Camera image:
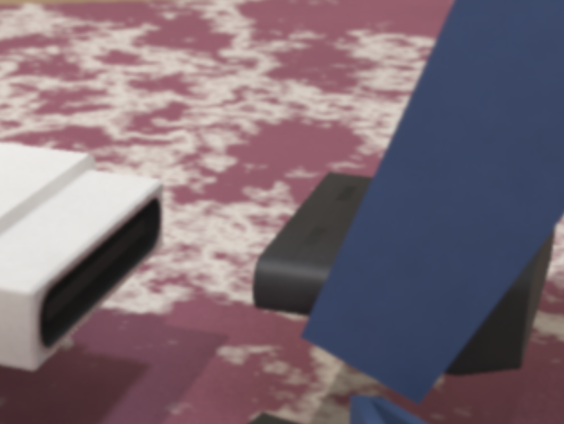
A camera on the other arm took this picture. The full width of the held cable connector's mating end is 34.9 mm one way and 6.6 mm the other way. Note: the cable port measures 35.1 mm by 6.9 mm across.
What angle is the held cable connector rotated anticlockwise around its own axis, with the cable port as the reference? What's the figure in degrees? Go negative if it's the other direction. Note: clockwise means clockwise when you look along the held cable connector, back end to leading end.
0

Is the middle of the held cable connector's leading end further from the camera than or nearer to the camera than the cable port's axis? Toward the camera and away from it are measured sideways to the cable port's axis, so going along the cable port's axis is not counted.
Further

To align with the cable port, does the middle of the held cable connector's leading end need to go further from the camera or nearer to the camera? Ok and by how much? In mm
14.9 mm nearer

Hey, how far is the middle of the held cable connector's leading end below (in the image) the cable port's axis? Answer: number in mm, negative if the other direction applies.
-6.8

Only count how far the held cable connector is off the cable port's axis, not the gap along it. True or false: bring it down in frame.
True
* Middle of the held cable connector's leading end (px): (294, 234)
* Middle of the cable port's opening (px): (106, 266)
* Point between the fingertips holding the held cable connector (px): (401, 289)
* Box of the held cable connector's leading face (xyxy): [251, 166, 331, 316]
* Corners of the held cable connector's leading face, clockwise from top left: (331, 166), (328, 213), (251, 316), (253, 260)
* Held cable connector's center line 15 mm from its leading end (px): (419, 252)

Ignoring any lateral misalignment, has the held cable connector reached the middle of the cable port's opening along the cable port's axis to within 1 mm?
No
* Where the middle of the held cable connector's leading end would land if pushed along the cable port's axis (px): (157, 215)
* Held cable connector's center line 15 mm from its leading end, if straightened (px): (419, 252)
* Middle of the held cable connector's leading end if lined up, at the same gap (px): (254, 289)
